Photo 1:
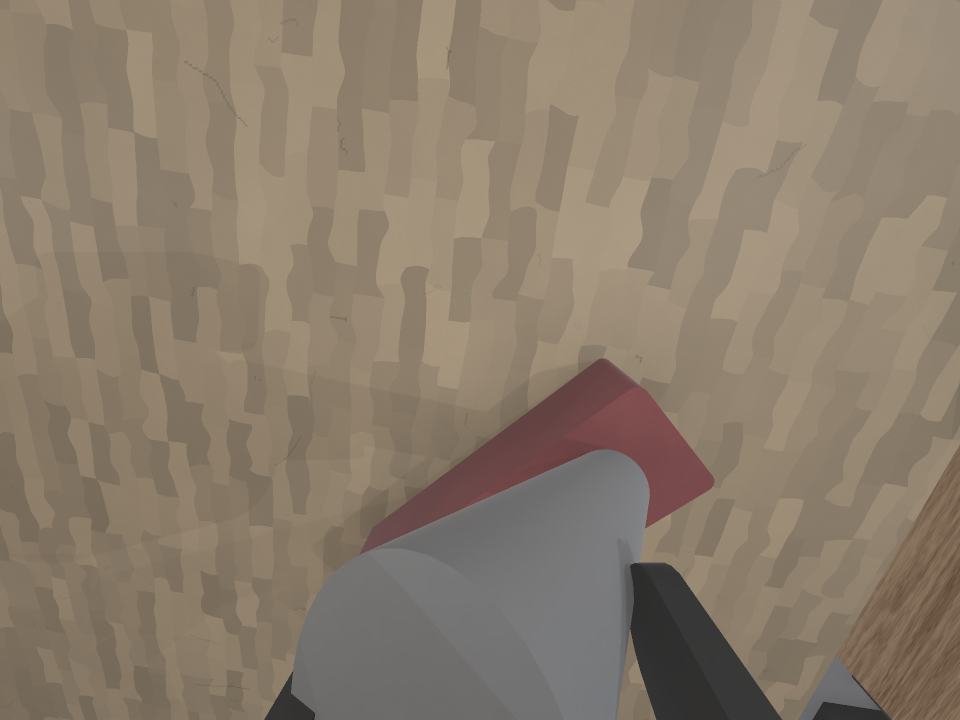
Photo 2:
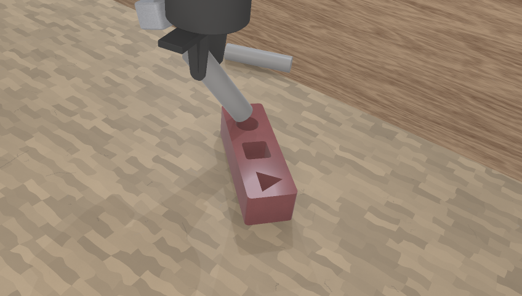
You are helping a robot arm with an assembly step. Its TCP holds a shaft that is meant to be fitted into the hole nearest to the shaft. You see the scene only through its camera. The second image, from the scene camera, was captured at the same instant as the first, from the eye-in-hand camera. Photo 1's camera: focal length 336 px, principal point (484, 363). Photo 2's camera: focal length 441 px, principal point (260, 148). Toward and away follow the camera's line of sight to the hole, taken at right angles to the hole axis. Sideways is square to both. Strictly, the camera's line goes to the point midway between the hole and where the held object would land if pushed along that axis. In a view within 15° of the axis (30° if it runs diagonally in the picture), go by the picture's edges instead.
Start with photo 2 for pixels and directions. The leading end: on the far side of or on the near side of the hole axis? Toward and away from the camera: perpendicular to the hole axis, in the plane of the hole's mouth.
Far side

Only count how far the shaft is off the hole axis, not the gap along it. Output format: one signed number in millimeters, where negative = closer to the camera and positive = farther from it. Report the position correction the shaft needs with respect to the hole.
-6

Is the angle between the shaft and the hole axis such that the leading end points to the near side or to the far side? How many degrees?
15 degrees to the far side

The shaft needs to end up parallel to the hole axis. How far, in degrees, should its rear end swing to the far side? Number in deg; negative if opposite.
+15

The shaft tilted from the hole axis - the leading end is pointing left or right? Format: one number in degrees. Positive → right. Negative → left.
+31

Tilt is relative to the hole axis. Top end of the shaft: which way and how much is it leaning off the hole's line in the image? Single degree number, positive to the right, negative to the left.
-31°

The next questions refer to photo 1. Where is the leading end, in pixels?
(608, 487)

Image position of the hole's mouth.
(588, 491)

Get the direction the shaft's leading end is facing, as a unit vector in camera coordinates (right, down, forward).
[0.46, 0.15, 0.88]

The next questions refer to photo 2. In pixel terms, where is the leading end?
(242, 112)

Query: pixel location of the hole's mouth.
(247, 123)

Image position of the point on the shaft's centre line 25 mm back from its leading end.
(231, 98)

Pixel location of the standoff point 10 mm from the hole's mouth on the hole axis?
(247, 115)

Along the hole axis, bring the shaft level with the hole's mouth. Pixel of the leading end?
(242, 119)

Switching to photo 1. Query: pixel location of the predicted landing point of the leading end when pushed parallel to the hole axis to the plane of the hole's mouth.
(600, 472)

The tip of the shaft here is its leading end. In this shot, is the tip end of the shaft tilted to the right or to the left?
It's tilted to the right.

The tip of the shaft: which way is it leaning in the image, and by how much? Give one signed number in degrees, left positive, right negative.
-13°
